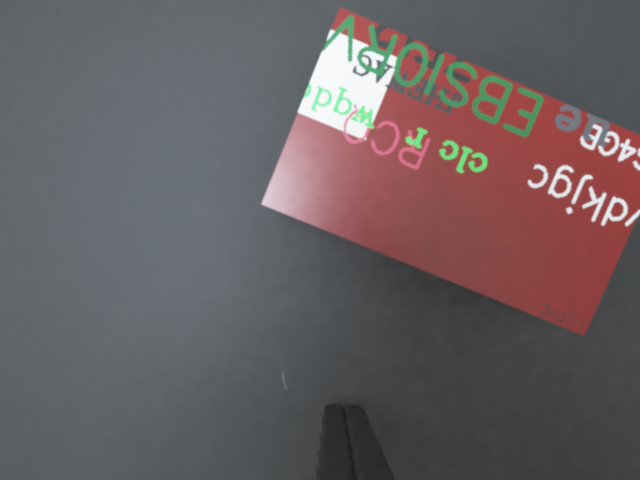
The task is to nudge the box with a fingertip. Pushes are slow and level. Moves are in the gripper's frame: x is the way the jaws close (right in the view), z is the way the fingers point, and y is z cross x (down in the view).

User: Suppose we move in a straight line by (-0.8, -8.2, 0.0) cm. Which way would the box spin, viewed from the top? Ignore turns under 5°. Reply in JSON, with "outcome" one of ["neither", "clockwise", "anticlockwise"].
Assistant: {"outcome": "clockwise"}

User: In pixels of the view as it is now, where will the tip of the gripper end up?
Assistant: (328, 112)

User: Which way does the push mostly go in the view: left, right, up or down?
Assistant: up

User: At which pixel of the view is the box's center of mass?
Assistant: (447, 180)

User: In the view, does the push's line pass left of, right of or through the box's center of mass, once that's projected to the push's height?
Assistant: Left of it
